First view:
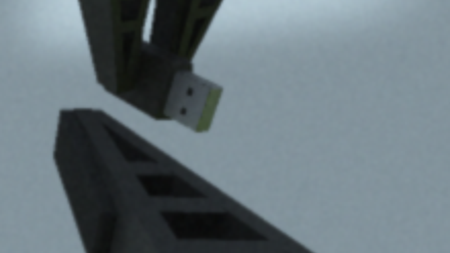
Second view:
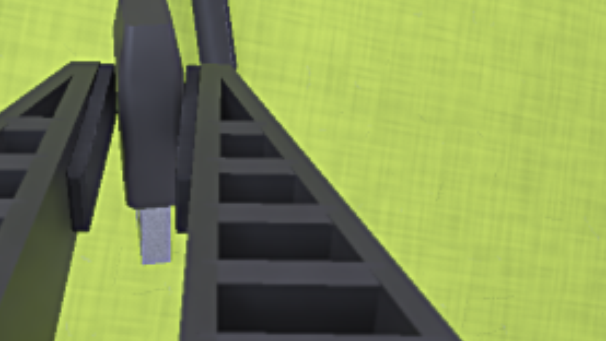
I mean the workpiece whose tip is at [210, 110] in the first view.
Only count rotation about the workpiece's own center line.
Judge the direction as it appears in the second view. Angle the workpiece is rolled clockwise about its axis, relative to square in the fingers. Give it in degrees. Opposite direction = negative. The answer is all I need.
-10

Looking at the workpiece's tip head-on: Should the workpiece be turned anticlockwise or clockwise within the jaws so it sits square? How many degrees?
anticlockwise, 10 degrees

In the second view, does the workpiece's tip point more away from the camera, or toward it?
away
